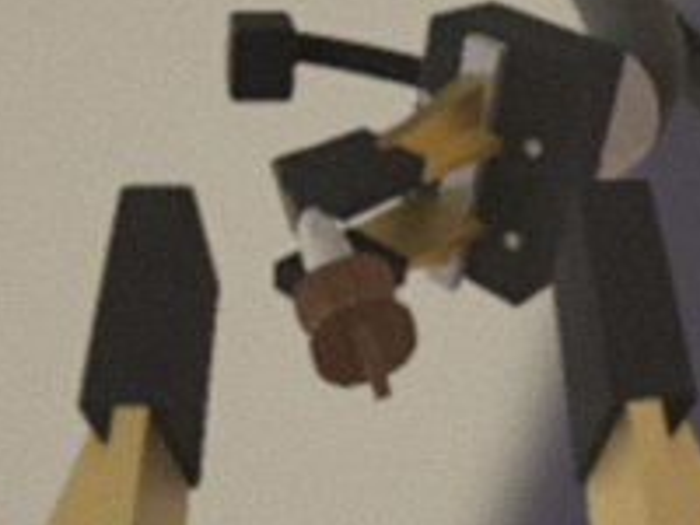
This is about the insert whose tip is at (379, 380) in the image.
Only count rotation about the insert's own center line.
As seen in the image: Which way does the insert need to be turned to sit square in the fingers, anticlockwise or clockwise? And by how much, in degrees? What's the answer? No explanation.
19° clockwise
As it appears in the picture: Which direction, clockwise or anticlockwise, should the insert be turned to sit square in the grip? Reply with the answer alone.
clockwise
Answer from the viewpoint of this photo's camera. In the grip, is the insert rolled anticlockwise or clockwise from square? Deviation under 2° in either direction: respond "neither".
anticlockwise
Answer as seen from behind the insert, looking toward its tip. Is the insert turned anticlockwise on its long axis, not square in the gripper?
no
